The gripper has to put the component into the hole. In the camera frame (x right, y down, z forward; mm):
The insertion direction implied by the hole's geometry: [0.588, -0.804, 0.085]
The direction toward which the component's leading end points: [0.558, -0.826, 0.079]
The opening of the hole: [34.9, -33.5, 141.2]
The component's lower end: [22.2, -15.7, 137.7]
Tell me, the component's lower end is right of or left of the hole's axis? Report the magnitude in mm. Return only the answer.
0 mm
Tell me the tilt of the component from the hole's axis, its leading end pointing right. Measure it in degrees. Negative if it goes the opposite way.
-2
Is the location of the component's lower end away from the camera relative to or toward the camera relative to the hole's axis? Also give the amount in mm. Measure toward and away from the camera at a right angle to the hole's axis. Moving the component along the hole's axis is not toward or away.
2 mm toward
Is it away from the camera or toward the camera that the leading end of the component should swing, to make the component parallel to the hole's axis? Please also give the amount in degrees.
0°
